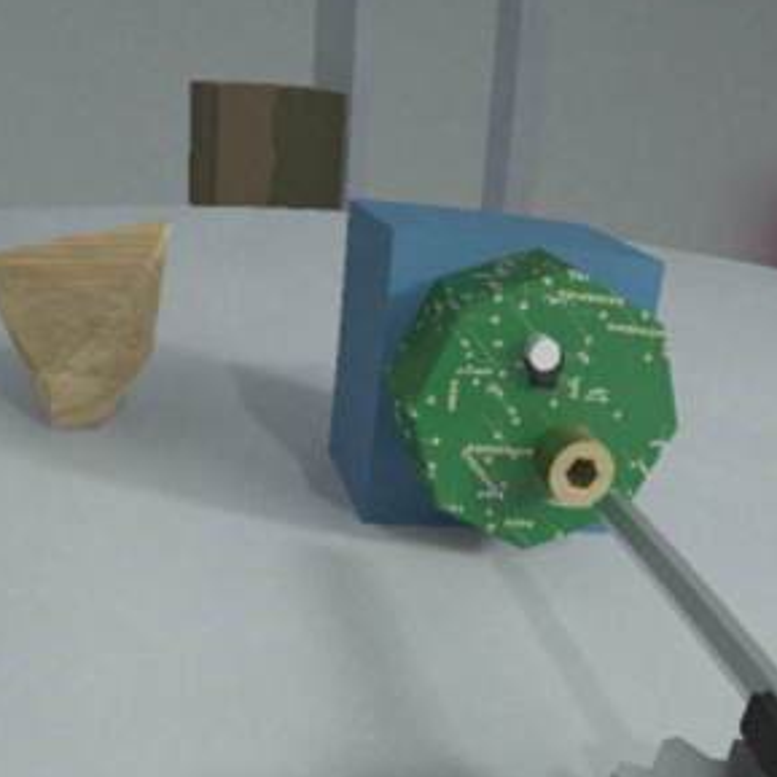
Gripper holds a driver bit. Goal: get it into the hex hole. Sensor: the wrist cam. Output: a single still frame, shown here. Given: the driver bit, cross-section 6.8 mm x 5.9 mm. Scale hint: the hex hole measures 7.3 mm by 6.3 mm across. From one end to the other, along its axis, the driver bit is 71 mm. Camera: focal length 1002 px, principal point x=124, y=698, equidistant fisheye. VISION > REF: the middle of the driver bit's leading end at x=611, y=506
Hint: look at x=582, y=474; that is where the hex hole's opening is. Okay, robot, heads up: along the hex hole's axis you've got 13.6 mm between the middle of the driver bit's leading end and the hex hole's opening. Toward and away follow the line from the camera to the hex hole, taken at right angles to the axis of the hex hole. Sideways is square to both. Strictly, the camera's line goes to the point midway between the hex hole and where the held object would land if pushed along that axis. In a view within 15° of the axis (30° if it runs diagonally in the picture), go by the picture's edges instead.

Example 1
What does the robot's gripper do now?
It's lined up and straight, so guide it straight in.
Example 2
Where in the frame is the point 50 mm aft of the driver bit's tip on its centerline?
x=746, y=665
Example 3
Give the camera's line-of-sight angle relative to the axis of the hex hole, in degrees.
34 deg
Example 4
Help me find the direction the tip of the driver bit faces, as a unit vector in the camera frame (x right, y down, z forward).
[-0.01, -0.60, 0.80]
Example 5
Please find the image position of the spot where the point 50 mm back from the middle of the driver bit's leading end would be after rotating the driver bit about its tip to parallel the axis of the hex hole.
x=744, y=665
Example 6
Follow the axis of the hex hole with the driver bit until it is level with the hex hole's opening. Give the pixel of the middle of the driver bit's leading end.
x=582, y=474
